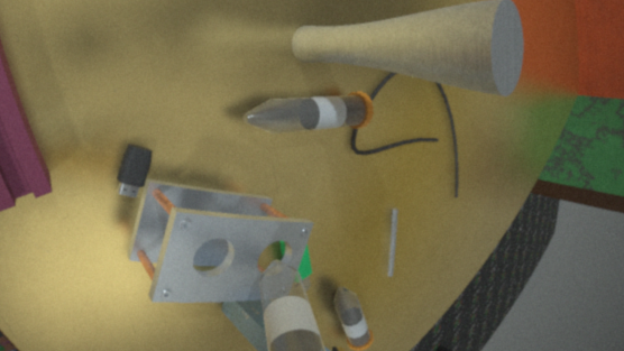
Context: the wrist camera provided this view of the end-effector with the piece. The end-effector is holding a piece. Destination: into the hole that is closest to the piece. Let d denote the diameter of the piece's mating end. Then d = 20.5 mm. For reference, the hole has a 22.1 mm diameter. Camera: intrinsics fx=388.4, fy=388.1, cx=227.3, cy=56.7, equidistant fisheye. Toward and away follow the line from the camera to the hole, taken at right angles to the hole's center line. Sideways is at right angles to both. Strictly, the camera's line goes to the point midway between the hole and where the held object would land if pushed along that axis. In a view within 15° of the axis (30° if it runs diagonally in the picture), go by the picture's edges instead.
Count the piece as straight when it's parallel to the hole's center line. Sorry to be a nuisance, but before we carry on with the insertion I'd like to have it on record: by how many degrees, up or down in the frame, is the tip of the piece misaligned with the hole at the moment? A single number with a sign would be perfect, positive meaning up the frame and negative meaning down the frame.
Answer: +18°

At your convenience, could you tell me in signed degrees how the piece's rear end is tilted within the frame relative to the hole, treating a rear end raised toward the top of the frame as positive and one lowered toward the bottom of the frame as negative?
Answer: -18°

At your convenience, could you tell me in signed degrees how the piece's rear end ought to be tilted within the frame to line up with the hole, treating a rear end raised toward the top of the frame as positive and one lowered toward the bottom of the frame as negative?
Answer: +18°

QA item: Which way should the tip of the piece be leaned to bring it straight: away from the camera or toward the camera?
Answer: The tip should be leaned 21° toward the camera.

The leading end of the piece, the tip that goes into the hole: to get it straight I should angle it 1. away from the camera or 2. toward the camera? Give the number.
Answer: 2

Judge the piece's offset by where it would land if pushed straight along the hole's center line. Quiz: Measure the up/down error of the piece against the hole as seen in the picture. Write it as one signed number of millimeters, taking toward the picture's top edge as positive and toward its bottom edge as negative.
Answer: -1.9 mm

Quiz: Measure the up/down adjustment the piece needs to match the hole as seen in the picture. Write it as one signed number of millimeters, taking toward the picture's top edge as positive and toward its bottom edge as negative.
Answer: +1.9 mm

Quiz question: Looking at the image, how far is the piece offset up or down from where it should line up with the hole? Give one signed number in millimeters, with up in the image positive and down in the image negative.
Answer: -1.9 mm
